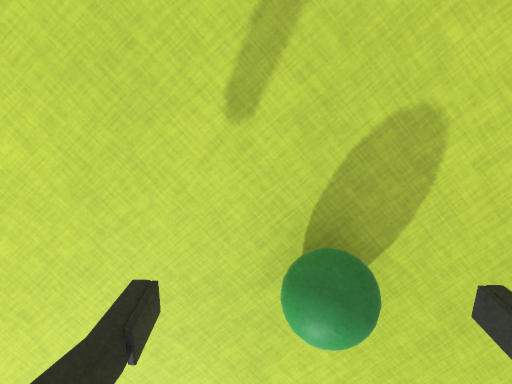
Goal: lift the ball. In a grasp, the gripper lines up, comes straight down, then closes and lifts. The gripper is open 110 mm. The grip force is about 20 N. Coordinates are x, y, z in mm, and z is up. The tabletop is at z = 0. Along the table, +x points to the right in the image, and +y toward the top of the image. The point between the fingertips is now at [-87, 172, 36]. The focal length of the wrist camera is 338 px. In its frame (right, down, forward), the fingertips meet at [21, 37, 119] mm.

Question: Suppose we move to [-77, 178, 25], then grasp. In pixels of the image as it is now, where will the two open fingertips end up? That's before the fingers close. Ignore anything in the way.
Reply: [191, 265] and [484, 270]

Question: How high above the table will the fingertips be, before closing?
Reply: 25 mm

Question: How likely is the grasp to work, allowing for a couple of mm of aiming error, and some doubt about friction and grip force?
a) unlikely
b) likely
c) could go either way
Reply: a
